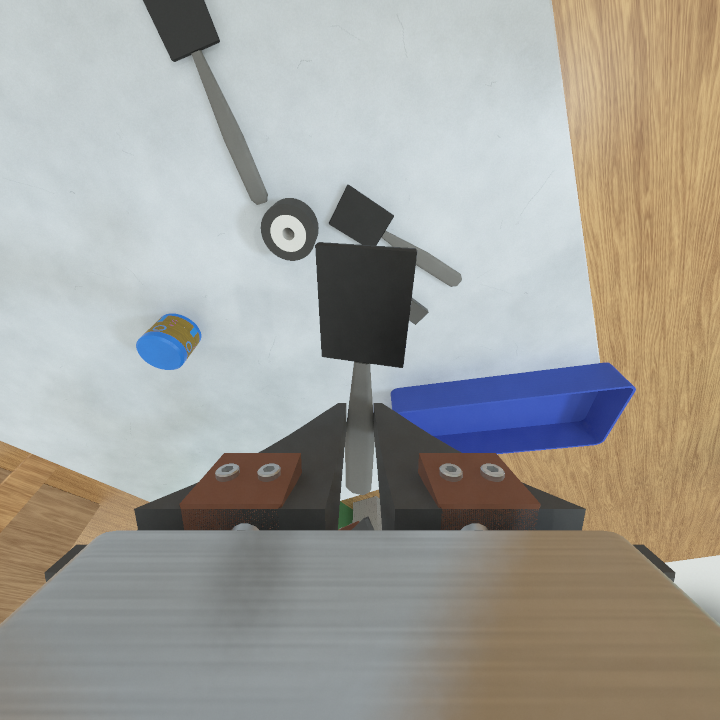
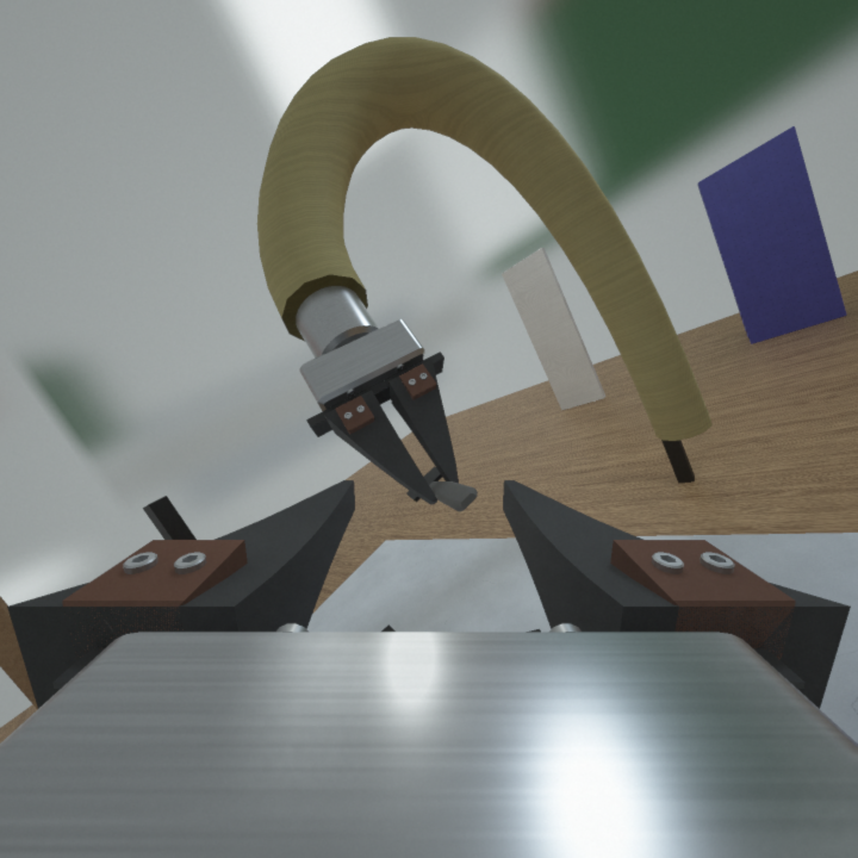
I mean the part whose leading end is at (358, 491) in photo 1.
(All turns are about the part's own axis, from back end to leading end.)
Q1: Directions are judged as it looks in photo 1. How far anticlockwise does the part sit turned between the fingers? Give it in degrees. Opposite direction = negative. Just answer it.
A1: -13

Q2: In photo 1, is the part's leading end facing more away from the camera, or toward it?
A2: Away

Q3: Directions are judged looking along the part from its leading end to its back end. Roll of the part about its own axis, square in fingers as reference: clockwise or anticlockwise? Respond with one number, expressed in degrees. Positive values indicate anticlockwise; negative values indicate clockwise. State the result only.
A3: 13

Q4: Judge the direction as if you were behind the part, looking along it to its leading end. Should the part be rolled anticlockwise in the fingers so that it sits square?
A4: Yes
